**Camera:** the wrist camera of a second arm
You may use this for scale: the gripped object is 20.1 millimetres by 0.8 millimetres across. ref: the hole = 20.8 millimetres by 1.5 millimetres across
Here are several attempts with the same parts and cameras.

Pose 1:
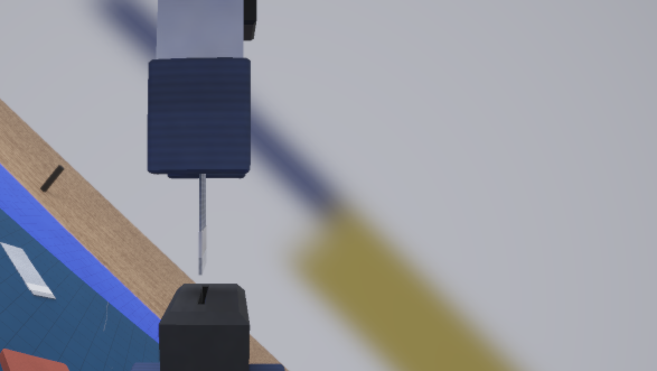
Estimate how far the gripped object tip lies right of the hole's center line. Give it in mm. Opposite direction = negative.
0.0
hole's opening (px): (203, 293)

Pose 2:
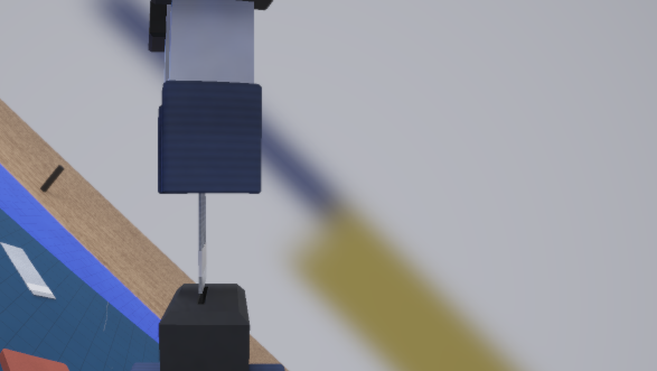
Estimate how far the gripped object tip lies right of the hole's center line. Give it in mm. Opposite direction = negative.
-0.1
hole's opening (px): (203, 293)

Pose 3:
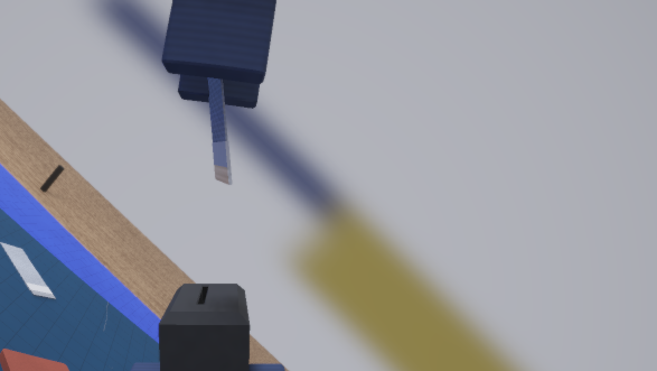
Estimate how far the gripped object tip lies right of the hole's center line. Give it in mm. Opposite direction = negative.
+5.0
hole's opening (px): (203, 293)

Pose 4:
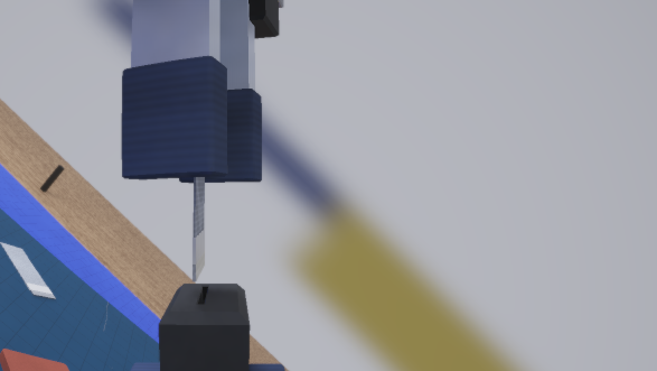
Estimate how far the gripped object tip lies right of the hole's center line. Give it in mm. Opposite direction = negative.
-1.0
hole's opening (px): (203, 293)

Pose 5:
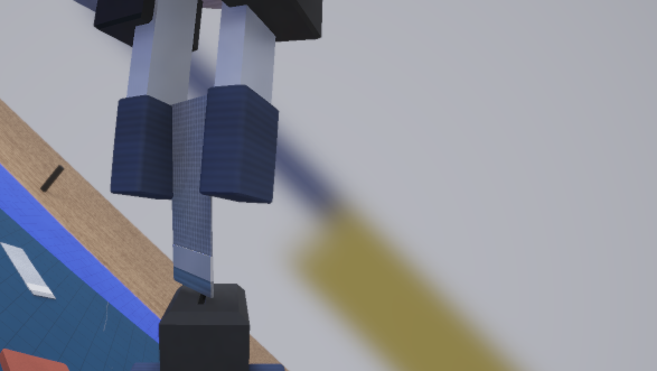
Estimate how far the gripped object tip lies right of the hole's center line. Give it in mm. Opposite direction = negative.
-2.8
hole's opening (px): (203, 293)

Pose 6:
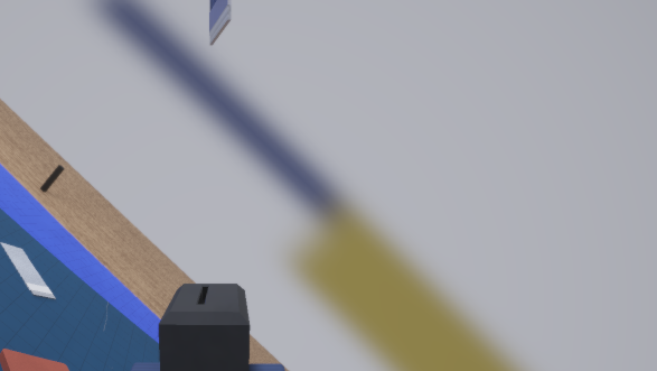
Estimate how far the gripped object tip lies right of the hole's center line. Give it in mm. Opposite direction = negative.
+3.9
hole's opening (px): (203, 293)

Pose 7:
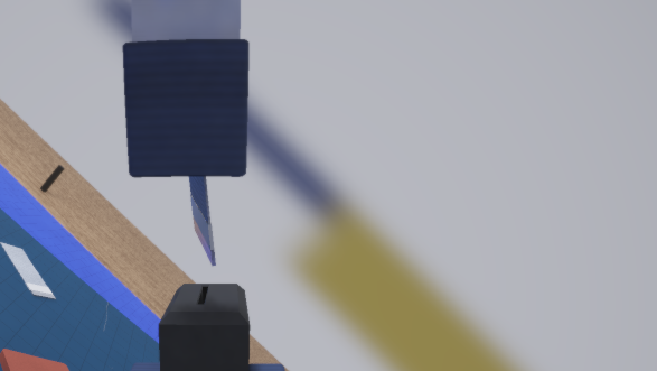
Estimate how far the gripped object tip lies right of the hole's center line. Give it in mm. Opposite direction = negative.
+0.4
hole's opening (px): (203, 293)

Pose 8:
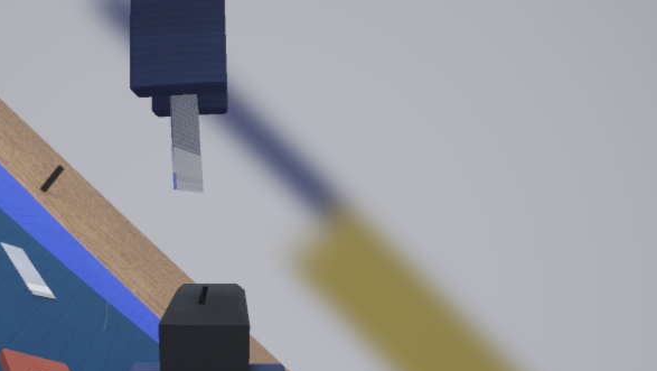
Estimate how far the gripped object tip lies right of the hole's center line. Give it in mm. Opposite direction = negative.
-3.2
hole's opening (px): (203, 293)
